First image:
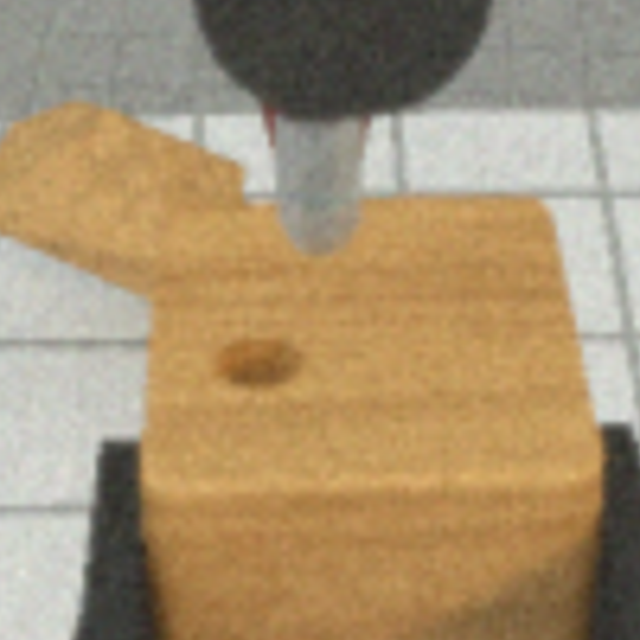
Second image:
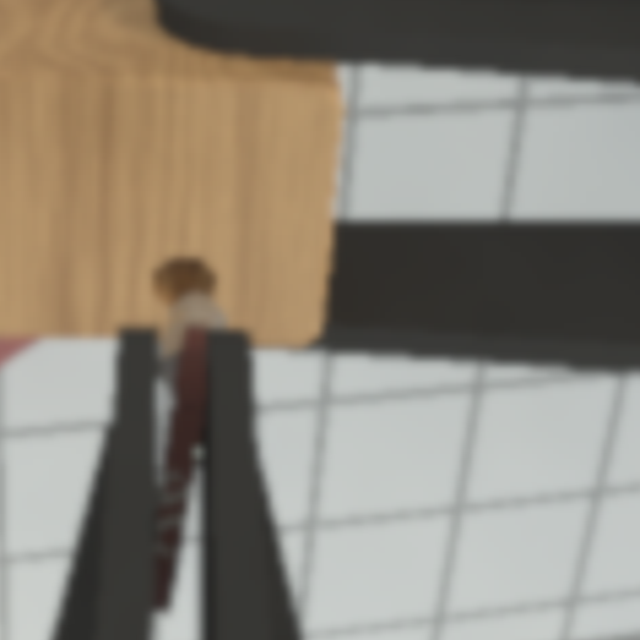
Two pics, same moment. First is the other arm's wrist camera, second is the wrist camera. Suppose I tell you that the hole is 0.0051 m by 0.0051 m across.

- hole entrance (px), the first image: (258, 362)
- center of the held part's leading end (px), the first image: (321, 244)
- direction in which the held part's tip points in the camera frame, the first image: [0.04, 0.84, 0.55]
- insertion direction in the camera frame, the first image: [0.04, 0.79, 0.61]
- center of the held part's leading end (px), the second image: (198, 308)
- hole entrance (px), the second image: (184, 283)
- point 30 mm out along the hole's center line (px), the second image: (182, 541)
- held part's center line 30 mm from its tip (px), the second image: (162, 585)
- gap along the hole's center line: 8 mm
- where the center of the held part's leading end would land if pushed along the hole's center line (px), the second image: (198, 245)
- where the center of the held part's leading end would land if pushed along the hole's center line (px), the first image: (324, 369)
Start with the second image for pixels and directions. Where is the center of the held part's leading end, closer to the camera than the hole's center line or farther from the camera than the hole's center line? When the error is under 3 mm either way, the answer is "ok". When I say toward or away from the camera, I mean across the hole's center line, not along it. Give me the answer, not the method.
closer
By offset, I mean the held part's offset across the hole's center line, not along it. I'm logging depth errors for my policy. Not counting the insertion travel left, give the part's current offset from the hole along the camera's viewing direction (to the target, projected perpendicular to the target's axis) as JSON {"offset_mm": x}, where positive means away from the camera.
{"offset_mm": -4}
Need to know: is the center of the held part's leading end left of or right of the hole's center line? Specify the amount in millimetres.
right, 1 mm
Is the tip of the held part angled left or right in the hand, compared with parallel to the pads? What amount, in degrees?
right, 5°
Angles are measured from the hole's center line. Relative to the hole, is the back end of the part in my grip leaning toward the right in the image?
No
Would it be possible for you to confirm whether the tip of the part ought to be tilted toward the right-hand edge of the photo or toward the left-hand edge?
It ought to be tilted toward the left-hand edge.
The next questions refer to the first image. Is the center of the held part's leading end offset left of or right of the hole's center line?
right
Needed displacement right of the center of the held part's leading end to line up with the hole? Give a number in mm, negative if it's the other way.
-4
